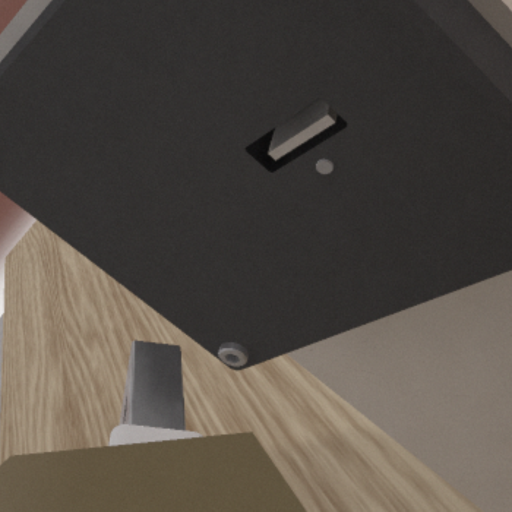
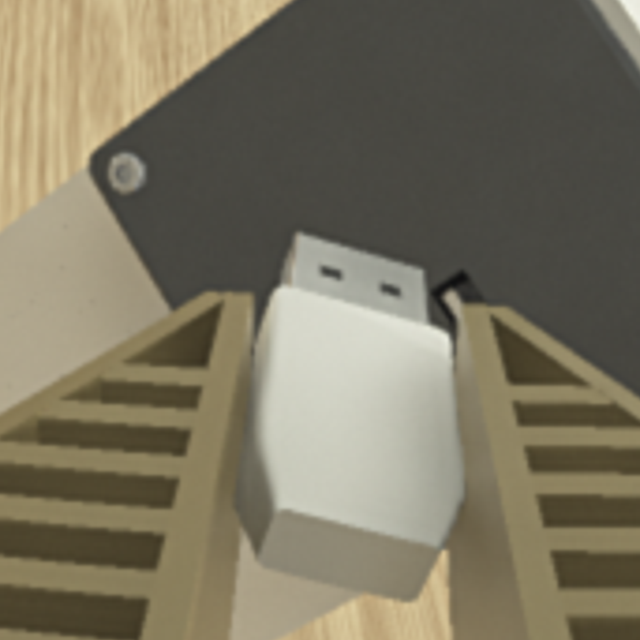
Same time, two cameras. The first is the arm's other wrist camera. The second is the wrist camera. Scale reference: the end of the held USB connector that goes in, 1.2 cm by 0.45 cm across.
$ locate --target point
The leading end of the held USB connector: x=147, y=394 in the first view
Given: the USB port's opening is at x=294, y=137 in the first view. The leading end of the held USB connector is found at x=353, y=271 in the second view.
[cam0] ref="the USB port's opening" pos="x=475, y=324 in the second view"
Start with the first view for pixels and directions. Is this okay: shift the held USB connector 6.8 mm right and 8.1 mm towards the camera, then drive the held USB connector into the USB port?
Not yet. Swing the held USB connector's rear end 14° left and 24° away from the camera, pivoting on its leading end. Twist it 34° clockwise, as seen from its rear end. Then make that move, and slide it straight in.
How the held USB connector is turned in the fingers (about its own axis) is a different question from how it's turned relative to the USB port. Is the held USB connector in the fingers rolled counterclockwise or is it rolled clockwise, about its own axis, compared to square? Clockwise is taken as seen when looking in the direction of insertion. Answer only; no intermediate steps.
clockwise
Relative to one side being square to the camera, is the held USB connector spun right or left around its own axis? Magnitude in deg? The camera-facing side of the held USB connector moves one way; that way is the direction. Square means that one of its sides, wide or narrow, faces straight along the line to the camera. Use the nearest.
right, 7°
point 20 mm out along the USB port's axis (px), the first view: x=262, y=263
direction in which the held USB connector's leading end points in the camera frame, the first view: [0.00, -0.36, 0.93]
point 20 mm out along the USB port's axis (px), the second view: x=435, y=354
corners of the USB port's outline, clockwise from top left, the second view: x=428, y=290, x=463, y=267, x=523, y=359, x=487, y=381
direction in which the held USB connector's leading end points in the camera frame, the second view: [0.02, -0.37, 0.93]
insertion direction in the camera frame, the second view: [0.30, 0.01, 0.95]
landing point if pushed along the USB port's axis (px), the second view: x=436, y=241
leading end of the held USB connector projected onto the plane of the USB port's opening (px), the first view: x=226, y=169
